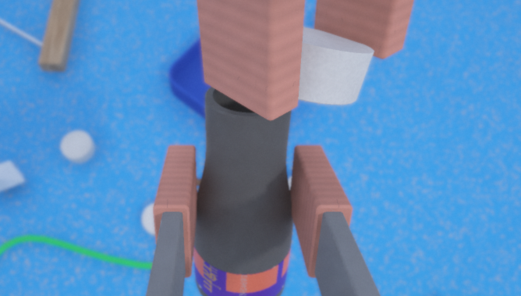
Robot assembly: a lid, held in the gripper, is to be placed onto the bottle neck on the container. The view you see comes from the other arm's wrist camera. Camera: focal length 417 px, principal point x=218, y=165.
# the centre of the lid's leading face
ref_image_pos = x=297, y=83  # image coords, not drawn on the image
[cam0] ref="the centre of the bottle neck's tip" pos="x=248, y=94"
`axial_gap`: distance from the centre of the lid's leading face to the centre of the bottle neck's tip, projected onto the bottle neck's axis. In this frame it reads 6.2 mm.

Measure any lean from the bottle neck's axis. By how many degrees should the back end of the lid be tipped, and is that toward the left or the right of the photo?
10°, toward the left.
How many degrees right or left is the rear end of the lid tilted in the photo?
10° right.
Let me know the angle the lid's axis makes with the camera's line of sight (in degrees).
77°
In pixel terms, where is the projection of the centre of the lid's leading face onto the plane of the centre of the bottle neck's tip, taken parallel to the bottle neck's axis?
x=294, y=107
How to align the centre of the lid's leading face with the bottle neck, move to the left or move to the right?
left
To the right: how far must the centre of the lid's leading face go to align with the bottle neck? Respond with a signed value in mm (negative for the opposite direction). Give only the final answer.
-12
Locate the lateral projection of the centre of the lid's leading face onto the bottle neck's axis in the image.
x=249, y=72
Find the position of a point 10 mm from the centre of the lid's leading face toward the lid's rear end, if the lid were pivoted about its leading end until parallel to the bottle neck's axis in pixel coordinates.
x=302, y=41
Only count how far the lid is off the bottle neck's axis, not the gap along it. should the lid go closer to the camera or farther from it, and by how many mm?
farther from the camera, 5 mm
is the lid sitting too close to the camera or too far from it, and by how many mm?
too close to the camera, 5 mm
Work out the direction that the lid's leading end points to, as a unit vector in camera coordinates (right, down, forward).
[-0.19, 0.88, 0.44]
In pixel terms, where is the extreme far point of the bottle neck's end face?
x=251, y=76
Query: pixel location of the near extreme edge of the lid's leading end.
x=301, y=100
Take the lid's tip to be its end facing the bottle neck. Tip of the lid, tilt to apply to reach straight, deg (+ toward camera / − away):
-11°
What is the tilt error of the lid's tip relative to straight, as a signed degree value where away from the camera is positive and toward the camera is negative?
-11°
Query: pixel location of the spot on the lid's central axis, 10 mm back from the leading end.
x=309, y=40
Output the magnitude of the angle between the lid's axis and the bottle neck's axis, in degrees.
15°
